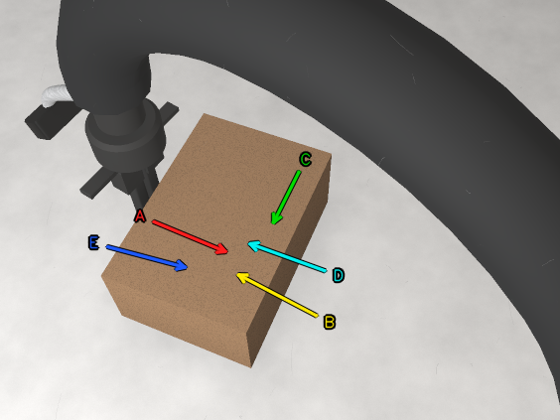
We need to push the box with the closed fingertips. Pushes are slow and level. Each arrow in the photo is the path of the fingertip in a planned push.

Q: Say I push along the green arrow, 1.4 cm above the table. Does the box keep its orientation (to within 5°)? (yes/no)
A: no

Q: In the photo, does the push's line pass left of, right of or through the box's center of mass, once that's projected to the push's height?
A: Right of it

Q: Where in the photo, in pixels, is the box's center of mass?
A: (226, 234)

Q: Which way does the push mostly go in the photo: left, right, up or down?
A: down

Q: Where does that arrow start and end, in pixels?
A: From (299, 171) to (273, 222)
